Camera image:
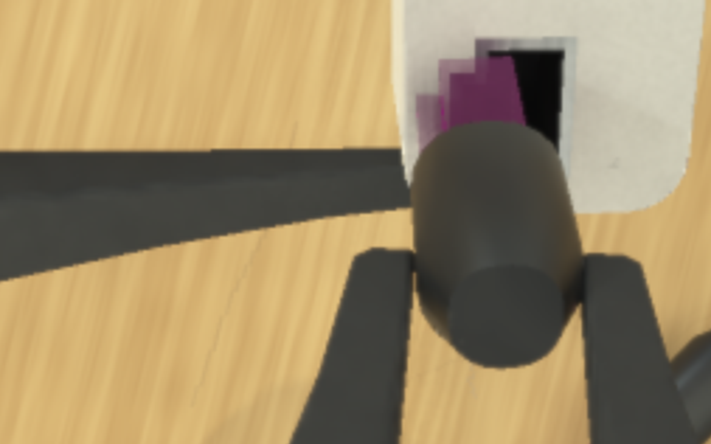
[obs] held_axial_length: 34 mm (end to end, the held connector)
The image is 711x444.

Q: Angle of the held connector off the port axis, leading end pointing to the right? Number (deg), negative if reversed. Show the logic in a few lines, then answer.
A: Leading end at [476, 115]
30 mm back along its center line: [501, 286]
If it were straight, that would be at [516, 285]
The difference has a component of 14.8 px to the left
At about 13.19 px/mm, that's 14.8 / 13.19 = 1.1 mm
Its back end leans asin(1.1 / 30) = 2° that way, so its leading end points to the right
So: 2
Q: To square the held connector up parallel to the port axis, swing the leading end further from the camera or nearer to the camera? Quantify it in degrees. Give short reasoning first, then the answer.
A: If it were straight, the held connector would be seen about 26° from end-on
It's seen about 25° from end-on
Its back end leans 26 - 25 = 1° nearer to the camera, so its leading end points further from the camera
So: 1° nearer
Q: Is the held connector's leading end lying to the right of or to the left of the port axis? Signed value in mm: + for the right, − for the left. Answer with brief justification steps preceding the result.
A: Leading end at [476, 115], port at [523, 110]
Gap along the axis ≈ 0.9 mm
Pushed straight in, it lands at [475, 111]
Its miss has a component of 47.0 px to the left
Scale that way ≈ 10.8 px/mm
Offset = 47.0 / 10.8 = 4.4 mm
So: -4.4
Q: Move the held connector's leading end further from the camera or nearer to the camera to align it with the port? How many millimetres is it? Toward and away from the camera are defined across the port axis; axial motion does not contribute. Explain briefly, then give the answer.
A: Leading end at [476, 115], port at [523, 110]
Gap along the axis ≈ 0.9 mm
Pushed straight in, it lands at [475, 111]
Its miss has a component of 11.3 px nearer to the camera
Scale that way ≈ 9.82 px/mm
Offset = 11.3 / 9.82 = 1.2 mm
So: 1.2 mm further
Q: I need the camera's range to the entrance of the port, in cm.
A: 14.4 cm
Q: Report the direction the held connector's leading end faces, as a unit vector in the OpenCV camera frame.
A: [-0.09, -0.55, 0.83]
